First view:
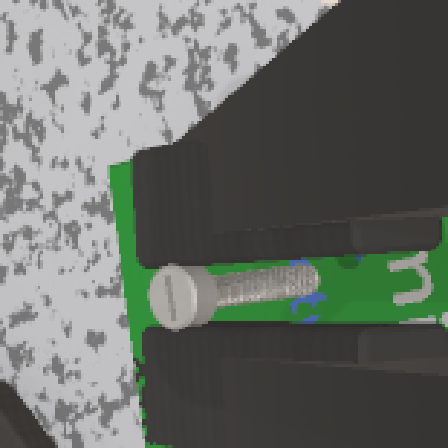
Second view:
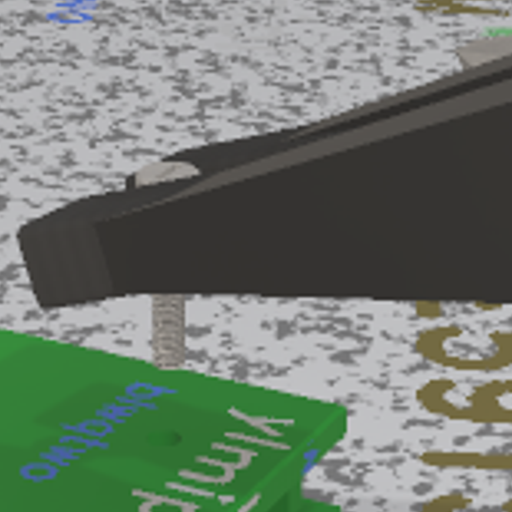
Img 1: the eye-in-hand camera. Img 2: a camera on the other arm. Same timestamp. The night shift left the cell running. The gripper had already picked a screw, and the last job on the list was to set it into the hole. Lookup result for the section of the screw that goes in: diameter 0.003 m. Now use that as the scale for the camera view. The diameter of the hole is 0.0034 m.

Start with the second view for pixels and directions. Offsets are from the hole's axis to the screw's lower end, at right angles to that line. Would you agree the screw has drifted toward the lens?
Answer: Yes
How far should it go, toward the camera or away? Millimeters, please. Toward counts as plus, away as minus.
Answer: -3.0 mm
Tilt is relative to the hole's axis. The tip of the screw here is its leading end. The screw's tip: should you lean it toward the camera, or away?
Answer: toward
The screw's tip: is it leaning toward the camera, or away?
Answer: away
